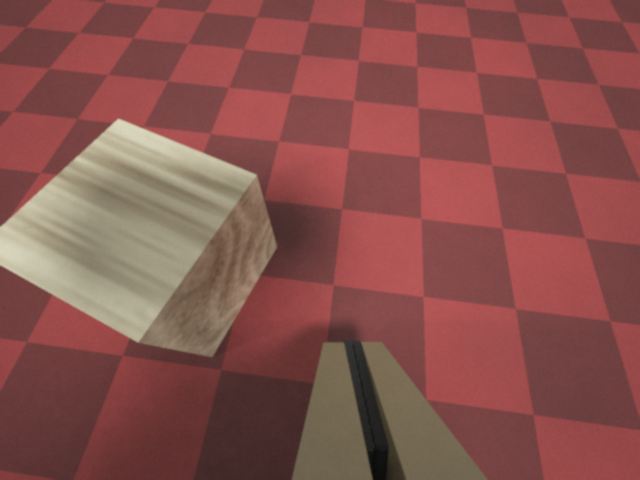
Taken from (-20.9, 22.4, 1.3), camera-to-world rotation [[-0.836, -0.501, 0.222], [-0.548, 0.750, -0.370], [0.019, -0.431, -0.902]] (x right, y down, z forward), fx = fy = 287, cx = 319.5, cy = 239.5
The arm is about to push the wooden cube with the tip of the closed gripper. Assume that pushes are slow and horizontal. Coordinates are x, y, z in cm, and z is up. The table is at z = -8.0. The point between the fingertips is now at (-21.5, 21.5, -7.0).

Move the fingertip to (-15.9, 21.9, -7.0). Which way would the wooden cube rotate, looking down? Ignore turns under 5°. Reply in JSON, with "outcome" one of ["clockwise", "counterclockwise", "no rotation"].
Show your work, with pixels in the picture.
The push goes from (351, 357) to (188, 264).
In the picture, it goes mostly left.
The center of mass is at (169, 248). Projected to the push's height, it's at (184, 261).
The push's line passes through the center of mass.
Pushing left, through the center of mass, slides it with almost no turn.
Answer: {"outcome": "no rotation"}

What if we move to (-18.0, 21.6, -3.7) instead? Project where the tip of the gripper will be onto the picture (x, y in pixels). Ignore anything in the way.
(210, 247)

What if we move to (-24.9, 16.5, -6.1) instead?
(553, 268)
